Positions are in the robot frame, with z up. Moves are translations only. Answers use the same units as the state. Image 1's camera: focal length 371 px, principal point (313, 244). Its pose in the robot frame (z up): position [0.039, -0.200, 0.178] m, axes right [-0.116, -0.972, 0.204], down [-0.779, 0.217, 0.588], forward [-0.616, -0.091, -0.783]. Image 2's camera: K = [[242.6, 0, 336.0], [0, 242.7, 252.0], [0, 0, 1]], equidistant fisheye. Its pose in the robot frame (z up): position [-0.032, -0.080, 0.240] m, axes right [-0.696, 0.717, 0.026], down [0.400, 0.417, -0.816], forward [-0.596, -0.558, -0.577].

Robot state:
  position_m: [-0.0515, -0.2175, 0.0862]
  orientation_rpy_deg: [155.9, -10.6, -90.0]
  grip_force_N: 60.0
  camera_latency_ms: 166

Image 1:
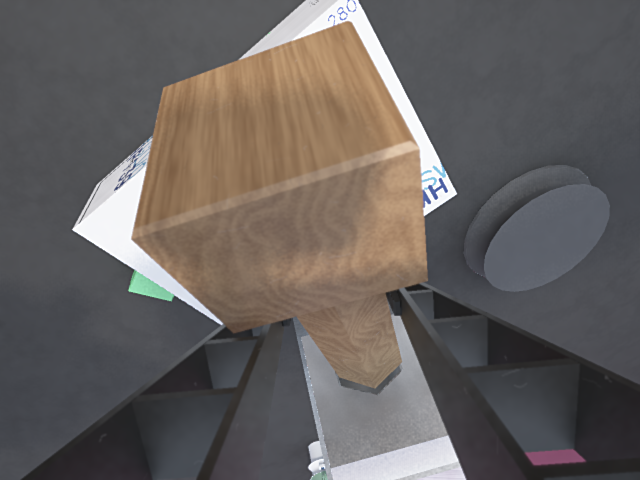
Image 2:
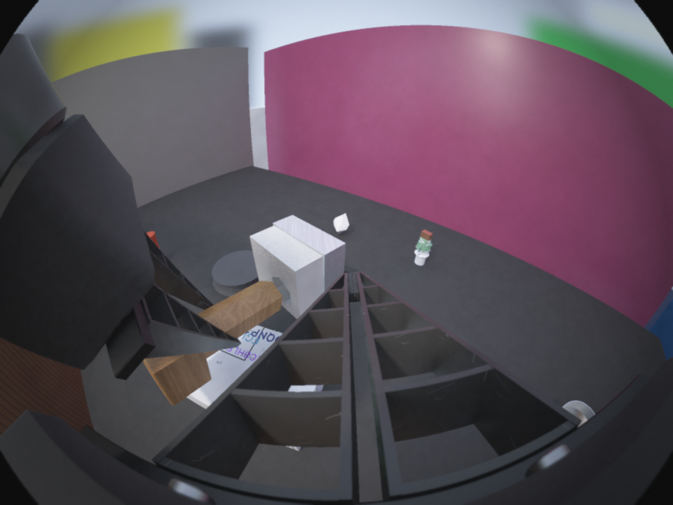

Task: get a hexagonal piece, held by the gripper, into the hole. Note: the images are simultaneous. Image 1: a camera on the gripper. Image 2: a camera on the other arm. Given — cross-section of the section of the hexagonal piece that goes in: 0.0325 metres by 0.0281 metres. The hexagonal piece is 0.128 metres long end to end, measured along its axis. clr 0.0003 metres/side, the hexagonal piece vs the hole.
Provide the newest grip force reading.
60.0 N

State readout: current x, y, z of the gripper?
[-0.0515, -0.2175, 0.0862]
